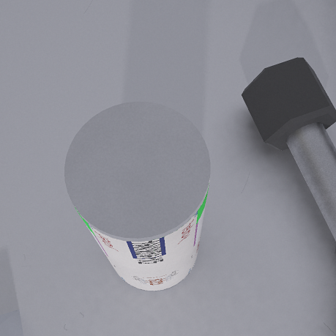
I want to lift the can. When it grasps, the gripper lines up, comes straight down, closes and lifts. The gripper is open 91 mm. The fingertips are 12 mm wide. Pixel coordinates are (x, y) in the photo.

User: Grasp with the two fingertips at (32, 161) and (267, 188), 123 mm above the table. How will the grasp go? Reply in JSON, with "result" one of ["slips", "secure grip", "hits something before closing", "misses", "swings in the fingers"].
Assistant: {"result": "secure grip"}
